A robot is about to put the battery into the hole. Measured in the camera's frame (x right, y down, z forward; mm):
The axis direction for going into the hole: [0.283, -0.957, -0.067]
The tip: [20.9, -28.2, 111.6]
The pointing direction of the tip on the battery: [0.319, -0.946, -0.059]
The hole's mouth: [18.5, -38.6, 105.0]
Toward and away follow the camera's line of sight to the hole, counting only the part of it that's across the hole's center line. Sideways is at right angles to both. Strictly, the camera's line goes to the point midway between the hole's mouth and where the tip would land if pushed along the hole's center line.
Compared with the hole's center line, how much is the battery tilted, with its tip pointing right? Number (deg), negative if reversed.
2

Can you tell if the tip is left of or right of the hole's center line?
Right

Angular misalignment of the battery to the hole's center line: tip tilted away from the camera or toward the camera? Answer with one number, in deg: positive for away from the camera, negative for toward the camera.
1

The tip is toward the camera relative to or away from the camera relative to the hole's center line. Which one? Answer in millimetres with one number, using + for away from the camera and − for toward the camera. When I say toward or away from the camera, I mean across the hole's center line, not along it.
6.4
